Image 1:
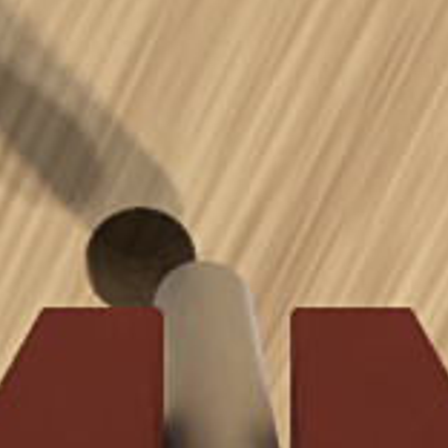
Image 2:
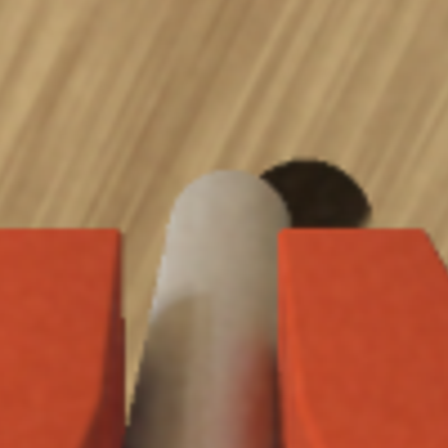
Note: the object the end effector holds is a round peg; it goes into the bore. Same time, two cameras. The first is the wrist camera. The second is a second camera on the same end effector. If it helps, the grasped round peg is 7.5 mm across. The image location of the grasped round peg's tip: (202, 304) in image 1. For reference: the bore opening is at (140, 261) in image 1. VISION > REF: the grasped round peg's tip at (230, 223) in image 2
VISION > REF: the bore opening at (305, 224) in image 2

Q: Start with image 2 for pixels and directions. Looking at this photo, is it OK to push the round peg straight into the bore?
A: Not yet. Move the round peg 4.8 mm right and 1.4 mm to the far side. Then guide it straight in.
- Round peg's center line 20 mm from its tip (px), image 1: (212, 391)
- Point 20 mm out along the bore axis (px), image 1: (142, 337)
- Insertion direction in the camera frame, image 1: [-0.04, -0.27, 0.96]
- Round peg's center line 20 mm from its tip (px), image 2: (218, 319)
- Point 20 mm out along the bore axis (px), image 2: (302, 320)
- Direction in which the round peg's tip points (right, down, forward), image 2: [0.04, -0.25, 0.97]
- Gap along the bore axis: 6.1 mm
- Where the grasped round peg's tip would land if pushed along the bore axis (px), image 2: (233, 198)
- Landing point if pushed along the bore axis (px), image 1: (200, 282)
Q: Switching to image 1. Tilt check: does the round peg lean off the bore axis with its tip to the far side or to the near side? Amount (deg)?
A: 1 degree to the near side
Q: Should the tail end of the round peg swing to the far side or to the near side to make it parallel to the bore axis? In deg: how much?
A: 1 degree to the near side
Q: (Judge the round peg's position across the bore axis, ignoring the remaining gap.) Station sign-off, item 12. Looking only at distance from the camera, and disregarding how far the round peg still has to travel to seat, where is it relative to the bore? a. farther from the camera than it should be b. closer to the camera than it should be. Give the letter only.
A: a
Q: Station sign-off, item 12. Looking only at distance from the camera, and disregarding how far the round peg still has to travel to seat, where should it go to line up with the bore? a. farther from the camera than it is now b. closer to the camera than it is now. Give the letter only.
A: b
